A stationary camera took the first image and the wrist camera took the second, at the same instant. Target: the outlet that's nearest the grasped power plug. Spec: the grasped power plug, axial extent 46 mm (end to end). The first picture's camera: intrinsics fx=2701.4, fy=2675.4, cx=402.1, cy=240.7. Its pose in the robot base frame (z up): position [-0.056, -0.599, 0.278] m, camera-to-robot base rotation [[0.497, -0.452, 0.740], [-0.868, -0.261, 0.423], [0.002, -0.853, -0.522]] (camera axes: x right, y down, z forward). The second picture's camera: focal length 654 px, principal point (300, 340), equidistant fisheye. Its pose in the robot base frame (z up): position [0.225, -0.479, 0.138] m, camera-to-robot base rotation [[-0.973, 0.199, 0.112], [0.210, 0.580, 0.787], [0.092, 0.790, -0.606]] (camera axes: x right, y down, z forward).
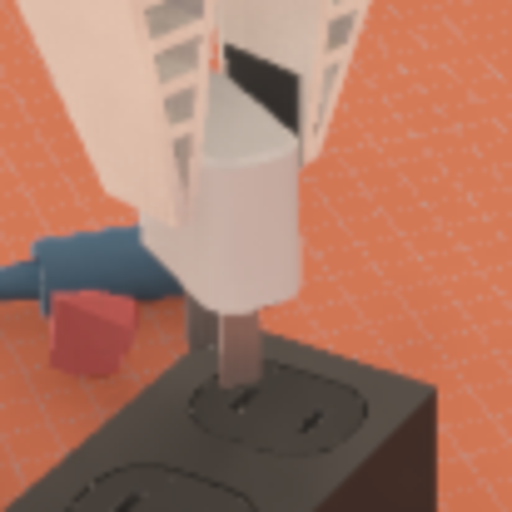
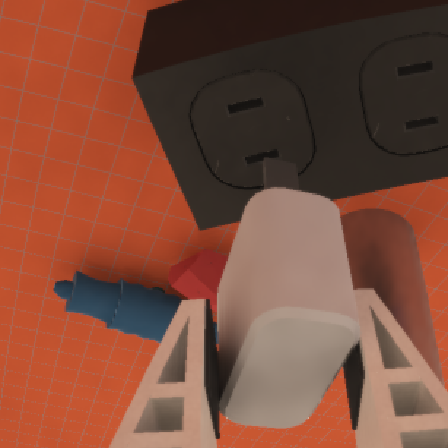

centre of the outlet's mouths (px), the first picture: (277, 408)
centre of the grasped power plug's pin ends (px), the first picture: (222, 365)
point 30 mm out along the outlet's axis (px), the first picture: (273, 248)
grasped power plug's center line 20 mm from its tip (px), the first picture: (219, 258)
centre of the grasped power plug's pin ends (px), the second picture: (269, 186)
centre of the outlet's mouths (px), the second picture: (253, 133)
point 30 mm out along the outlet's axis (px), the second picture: (261, 238)
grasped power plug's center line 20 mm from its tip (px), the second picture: (275, 258)
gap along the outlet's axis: 5.2 mm
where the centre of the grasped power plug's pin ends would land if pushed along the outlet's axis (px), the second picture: (268, 170)
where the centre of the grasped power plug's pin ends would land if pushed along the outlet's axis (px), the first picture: (224, 392)
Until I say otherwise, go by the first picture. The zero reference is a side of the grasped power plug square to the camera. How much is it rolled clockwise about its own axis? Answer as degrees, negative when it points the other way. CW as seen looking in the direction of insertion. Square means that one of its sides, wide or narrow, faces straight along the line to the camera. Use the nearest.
-26
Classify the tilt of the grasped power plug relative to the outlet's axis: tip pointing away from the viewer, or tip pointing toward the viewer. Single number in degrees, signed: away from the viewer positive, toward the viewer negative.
0
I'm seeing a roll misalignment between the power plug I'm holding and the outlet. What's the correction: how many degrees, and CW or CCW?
30° CCW
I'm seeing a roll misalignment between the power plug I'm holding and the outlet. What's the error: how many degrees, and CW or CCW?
30° CW
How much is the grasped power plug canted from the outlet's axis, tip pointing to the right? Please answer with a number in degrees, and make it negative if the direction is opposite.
0
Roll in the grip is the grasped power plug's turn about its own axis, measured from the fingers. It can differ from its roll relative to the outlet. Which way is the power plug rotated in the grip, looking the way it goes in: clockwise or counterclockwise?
clockwise
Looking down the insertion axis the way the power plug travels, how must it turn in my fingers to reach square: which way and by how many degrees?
Counterclockwise, 18 degrees
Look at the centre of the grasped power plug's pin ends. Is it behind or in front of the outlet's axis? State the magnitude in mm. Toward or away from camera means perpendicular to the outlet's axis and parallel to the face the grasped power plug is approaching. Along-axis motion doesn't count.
behind, 5.1 mm
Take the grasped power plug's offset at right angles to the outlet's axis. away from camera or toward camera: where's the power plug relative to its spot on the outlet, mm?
away from camera, 5.1 mm
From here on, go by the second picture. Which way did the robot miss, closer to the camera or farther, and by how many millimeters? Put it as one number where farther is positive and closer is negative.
+9.6 mm
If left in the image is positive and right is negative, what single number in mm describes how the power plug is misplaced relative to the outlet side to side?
-2.3 mm
